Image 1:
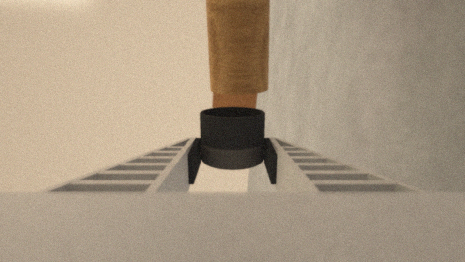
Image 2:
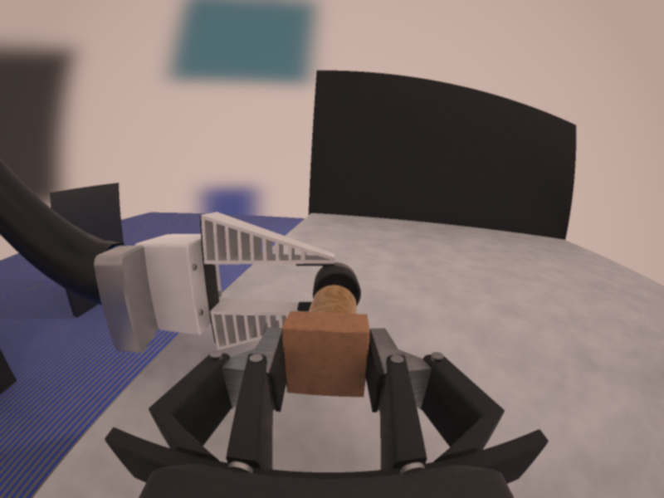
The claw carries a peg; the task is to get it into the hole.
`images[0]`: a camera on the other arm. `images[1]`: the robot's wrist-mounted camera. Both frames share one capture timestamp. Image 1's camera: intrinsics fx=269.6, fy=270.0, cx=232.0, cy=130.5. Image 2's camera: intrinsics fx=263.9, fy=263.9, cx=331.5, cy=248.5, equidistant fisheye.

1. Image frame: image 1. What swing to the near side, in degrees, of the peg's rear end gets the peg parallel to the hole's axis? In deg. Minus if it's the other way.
-4.6
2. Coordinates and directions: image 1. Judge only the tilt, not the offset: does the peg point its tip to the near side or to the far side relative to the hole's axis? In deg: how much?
Far side, 4.6 degrees
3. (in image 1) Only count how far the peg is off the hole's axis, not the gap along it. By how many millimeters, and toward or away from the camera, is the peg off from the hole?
2 mm toward the camera.
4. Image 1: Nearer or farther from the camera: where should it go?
farther
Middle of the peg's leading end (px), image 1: (239, 89)
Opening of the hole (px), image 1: (232, 111)
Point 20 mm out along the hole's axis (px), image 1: (232, 69)
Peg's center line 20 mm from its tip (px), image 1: (238, 44)
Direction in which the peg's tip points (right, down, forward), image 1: [0.03, 0.95, 0.32]
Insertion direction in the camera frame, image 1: [0.00, 0.97, 0.24]
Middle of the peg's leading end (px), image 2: (334, 306)
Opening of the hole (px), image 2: (336, 294)
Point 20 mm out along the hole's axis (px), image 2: (338, 307)
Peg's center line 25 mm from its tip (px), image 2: (331, 323)
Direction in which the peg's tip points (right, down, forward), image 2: [0.06, -0.17, 0.98]
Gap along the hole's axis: 11 mm
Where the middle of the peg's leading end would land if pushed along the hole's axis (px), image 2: (333, 299)
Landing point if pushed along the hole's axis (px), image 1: (239, 112)
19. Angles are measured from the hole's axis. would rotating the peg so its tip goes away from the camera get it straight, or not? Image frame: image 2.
no
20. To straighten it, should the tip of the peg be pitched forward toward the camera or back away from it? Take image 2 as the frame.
The tip should be pitched forward toward the camera.
